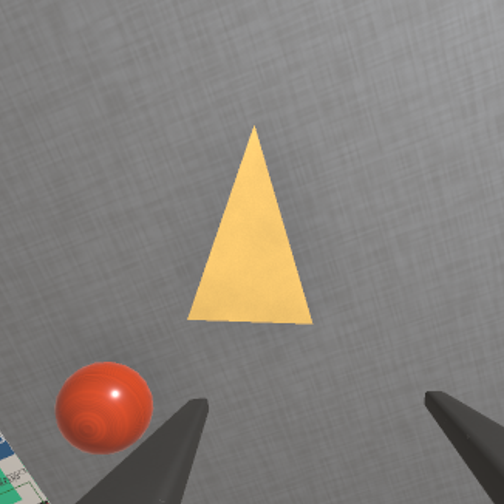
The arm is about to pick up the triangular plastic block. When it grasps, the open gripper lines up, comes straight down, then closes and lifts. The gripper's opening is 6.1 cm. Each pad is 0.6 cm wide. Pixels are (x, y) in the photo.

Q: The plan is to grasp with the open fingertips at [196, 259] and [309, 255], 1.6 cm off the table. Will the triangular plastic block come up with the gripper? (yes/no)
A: yes
